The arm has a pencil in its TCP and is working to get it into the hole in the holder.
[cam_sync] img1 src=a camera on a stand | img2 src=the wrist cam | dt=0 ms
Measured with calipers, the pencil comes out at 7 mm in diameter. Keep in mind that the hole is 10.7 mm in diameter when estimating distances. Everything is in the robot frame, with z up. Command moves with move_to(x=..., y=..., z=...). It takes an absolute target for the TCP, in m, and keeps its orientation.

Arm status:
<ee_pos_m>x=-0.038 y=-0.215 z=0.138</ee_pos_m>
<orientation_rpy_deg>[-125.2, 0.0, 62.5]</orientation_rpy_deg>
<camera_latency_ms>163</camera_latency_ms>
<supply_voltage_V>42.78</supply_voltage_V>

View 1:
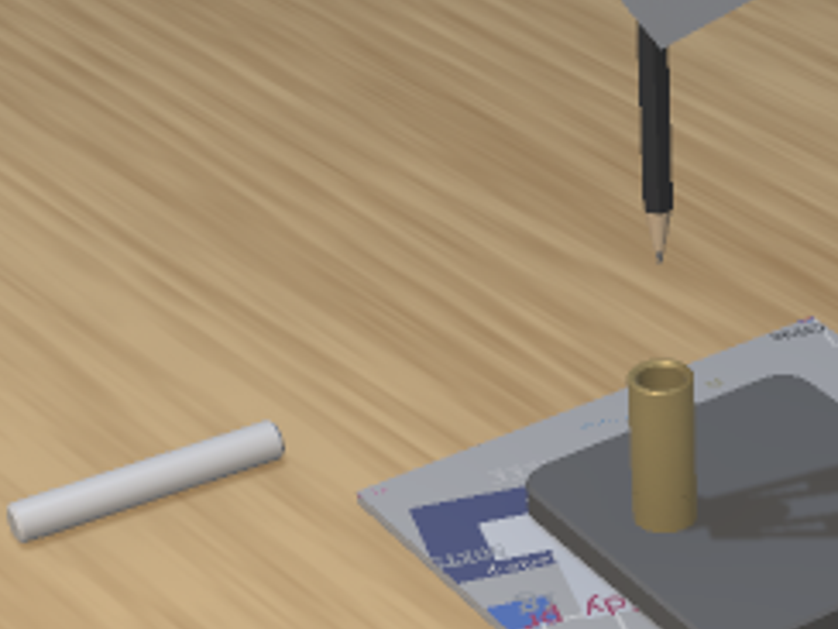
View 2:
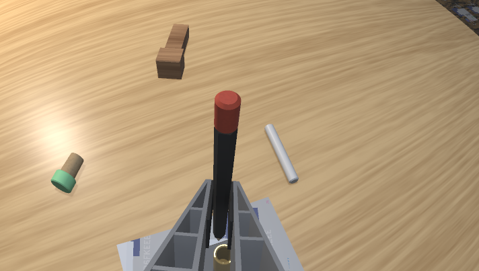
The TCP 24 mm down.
move_to(x=-0.038, y=-0.215, z=0.114)
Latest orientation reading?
[-125.2, 0.0, 62.5]
